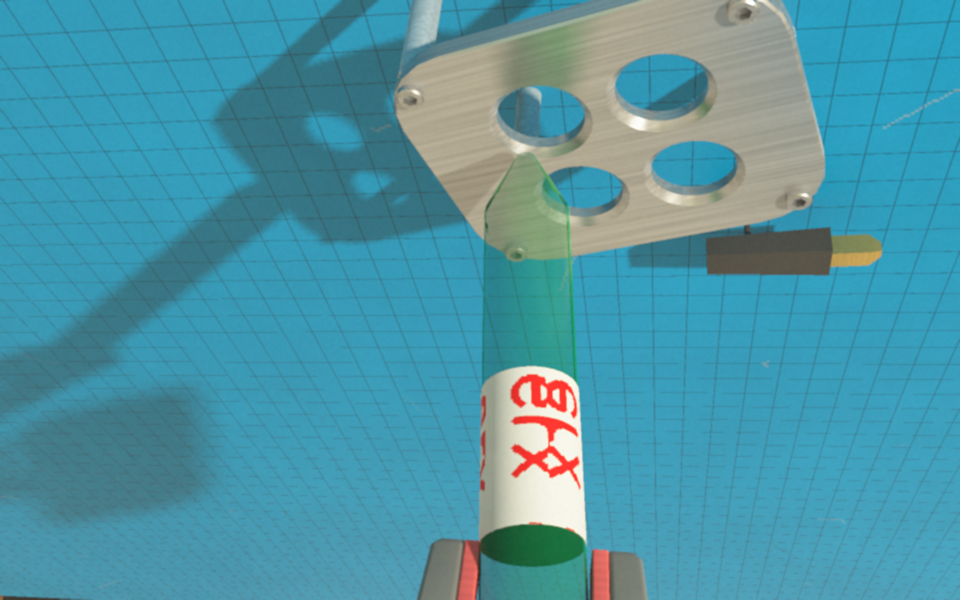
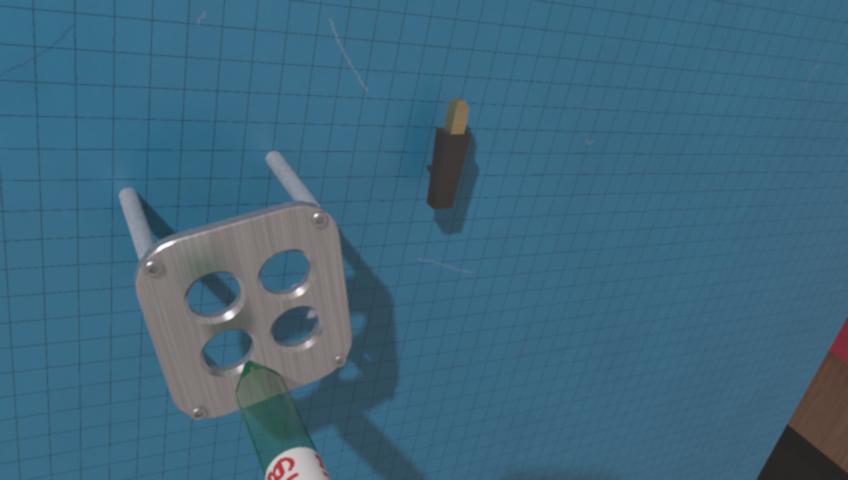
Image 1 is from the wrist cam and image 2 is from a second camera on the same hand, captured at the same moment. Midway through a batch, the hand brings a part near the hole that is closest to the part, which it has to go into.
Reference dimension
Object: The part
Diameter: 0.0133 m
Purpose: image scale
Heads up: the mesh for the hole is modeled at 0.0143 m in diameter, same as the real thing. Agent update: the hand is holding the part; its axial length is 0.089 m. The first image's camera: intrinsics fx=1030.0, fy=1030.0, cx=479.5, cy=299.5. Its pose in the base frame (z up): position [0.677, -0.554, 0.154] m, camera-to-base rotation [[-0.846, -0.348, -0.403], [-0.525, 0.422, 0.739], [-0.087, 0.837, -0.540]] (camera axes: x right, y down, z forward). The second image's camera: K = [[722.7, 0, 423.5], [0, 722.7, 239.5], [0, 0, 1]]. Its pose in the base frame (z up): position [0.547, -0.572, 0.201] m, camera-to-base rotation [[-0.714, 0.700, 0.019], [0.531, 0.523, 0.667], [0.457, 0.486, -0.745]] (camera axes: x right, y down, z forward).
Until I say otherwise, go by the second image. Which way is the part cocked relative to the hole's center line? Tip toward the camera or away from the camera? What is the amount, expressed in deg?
Away, 5 deg

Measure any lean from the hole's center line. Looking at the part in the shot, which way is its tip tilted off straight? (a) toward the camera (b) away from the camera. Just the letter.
b

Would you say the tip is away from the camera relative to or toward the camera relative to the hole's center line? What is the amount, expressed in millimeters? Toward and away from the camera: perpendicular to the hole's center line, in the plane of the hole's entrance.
Away, 4.4 mm

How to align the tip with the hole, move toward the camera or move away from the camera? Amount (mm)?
Toward, 4.4 mm

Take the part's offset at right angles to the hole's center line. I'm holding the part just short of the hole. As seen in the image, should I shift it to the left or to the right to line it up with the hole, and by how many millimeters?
To the left, 3.6 mm

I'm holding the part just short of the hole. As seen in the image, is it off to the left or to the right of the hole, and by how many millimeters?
To the right, 3.6 mm
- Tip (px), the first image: (525, 159)
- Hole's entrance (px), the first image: (540, 123)
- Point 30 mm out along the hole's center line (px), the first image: (528, 277)
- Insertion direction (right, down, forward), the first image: [0.09, -0.84, 0.54]
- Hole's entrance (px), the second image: (230, 353)
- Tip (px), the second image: (249, 365)
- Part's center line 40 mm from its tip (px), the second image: (288, 457)
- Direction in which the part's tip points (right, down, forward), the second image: [-0.43, -0.42, 0.80]
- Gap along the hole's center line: 3.1 mm
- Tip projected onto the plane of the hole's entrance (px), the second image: (246, 358)
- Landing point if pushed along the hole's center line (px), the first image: (526, 144)

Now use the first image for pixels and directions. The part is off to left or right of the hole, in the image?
Left

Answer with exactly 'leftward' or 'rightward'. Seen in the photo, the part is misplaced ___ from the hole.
leftward
